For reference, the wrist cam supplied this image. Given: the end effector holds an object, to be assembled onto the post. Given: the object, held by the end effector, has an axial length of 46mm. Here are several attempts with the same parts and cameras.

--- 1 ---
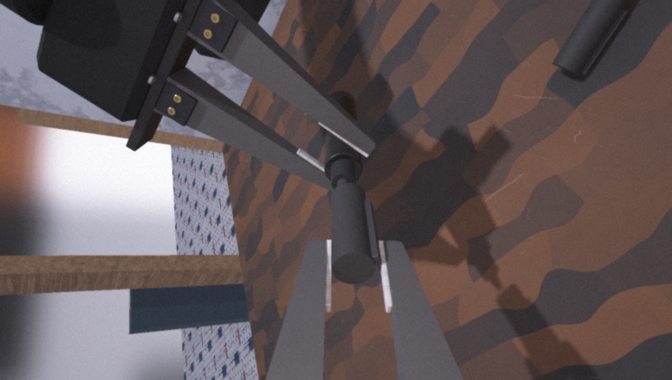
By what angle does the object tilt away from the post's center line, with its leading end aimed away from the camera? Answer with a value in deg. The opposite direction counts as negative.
1

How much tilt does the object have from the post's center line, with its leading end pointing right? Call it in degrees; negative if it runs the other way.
-1
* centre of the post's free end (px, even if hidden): (344, 194)

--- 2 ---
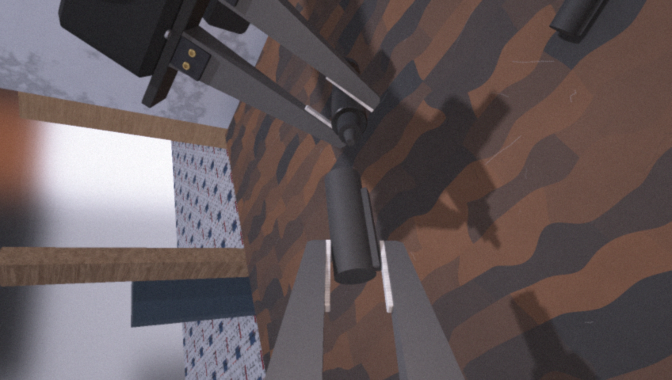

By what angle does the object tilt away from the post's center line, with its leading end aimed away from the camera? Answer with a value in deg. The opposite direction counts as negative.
-20

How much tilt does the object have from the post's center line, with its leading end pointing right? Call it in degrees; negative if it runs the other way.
-4
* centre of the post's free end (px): (350, 142)

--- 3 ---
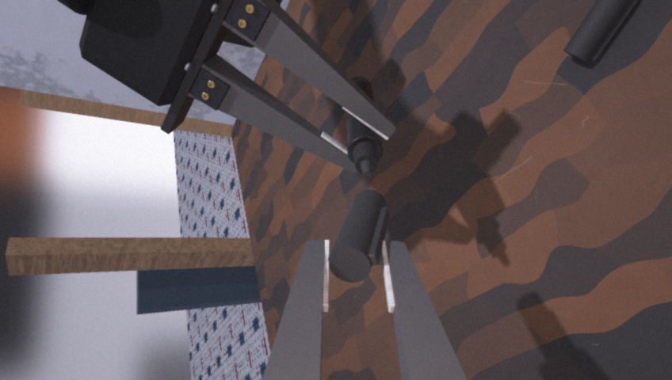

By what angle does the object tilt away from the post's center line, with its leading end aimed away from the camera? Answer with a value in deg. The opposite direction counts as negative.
12

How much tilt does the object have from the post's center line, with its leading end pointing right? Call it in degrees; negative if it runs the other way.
12
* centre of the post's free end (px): (367, 174)

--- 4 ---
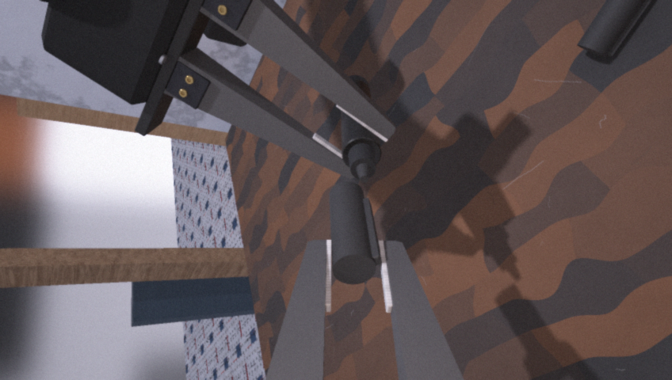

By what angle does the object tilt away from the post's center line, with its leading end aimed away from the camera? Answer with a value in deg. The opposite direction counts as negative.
1

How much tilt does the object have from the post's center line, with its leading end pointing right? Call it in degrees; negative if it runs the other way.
-2
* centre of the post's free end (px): (364, 179)

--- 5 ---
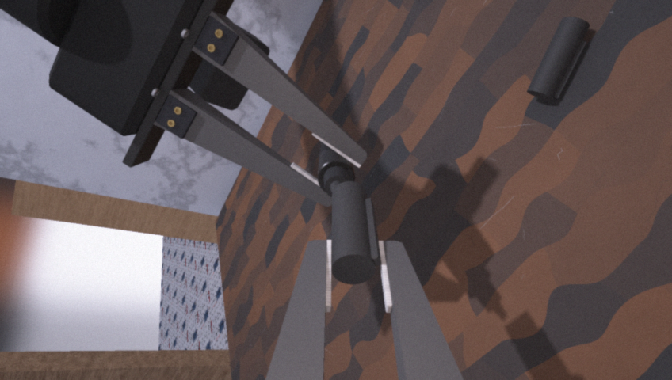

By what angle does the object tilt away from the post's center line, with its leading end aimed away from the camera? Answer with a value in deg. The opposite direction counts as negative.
-14

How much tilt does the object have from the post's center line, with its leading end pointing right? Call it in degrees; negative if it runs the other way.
3
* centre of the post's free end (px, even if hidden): (337, 193)

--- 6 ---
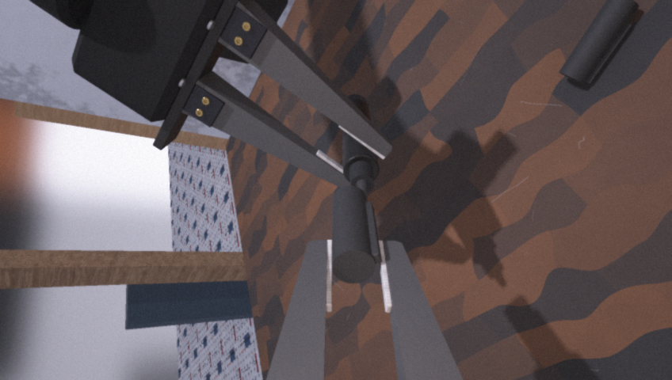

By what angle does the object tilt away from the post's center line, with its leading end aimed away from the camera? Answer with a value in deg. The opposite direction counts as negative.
5

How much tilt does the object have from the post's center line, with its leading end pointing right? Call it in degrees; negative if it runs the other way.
0
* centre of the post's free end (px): (363, 194)
